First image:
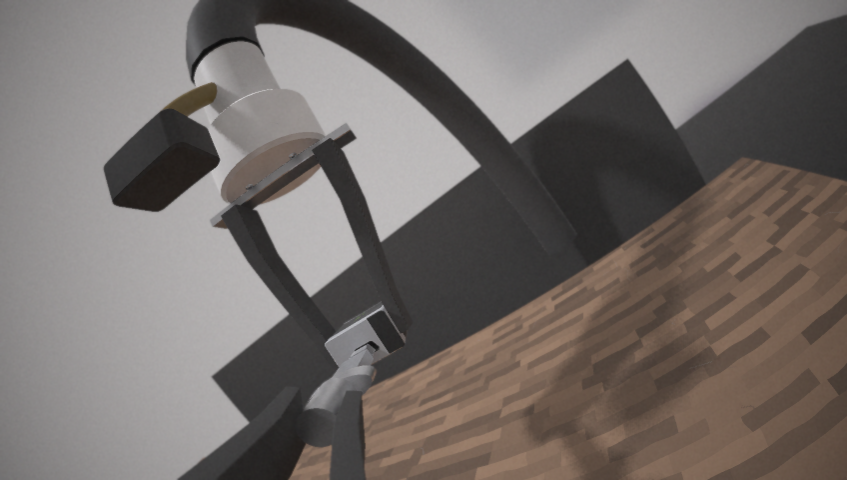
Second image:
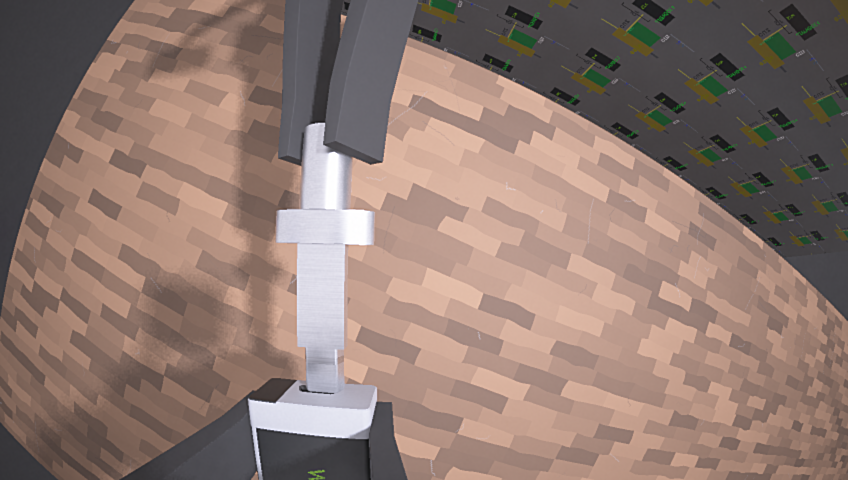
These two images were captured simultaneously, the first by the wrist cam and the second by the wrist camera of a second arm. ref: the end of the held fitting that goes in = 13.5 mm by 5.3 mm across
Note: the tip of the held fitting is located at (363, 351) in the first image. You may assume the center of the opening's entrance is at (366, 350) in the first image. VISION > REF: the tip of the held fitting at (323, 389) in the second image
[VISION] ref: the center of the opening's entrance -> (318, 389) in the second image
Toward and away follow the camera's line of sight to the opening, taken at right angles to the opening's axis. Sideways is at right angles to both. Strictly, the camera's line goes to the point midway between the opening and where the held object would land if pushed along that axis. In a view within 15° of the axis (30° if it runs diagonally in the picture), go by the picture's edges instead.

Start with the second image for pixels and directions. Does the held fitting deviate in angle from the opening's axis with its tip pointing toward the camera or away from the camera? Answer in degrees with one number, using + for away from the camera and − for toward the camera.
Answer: 0

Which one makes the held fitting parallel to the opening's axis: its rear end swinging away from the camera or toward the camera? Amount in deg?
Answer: 0°

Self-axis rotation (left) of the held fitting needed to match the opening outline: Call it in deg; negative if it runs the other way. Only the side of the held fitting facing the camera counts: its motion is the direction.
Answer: 0
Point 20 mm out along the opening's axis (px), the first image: (359, 361)
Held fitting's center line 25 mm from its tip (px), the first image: (354, 367)
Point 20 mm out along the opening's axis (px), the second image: (316, 333)
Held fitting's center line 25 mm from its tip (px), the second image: (322, 318)
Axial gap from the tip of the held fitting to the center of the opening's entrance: 0.2 mm
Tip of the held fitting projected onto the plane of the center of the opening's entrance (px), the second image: (323, 390)
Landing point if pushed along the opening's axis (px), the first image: (363, 351)
